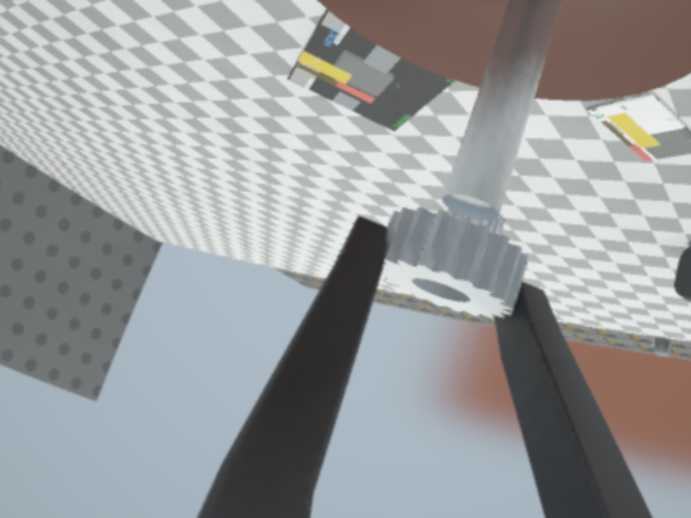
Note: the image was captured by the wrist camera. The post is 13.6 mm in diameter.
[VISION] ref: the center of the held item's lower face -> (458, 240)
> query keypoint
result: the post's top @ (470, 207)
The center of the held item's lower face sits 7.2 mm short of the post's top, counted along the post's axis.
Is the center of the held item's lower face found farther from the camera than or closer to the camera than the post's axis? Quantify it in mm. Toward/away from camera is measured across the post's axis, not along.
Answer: farther, 3.1 mm
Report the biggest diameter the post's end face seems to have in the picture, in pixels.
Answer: 60 px
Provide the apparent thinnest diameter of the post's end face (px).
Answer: 20 px
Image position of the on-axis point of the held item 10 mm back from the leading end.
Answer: (444, 280)
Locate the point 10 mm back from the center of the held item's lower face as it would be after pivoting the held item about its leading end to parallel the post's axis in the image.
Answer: (445, 281)
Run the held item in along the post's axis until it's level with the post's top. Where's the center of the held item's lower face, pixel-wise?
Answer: (468, 212)
